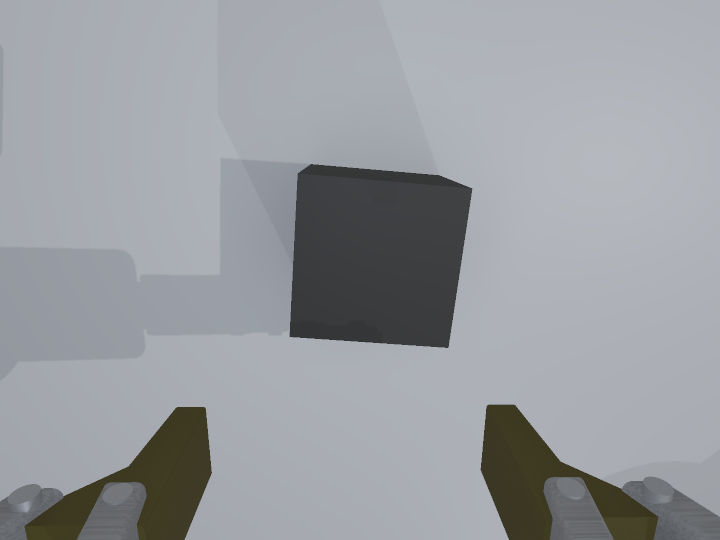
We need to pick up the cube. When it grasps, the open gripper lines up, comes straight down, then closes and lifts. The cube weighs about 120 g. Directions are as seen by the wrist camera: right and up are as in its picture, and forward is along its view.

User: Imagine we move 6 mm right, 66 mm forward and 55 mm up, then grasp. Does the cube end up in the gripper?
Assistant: Yes

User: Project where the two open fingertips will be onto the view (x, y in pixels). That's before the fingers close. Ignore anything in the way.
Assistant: (282, 231) and (453, 232)
